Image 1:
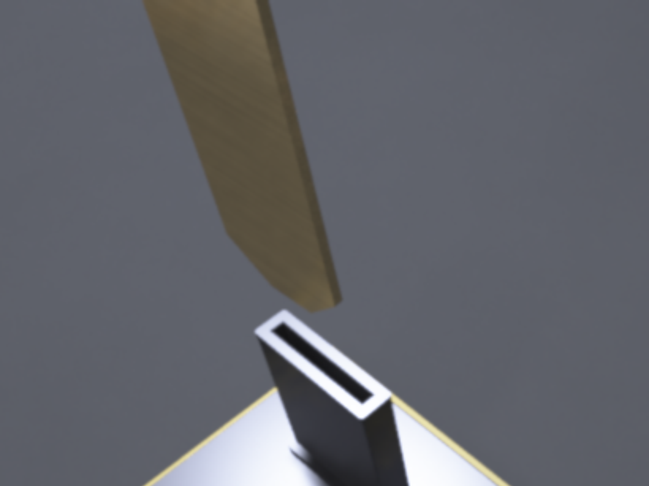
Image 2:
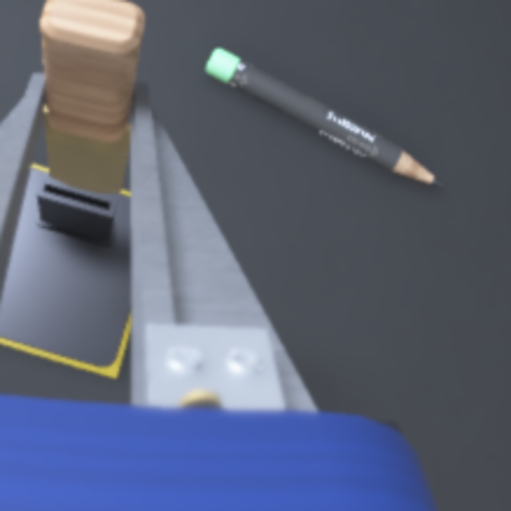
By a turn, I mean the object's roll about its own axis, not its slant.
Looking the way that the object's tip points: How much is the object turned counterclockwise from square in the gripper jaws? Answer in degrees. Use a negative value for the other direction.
-9

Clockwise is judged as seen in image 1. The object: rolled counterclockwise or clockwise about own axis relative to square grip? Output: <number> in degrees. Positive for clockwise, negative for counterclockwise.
9
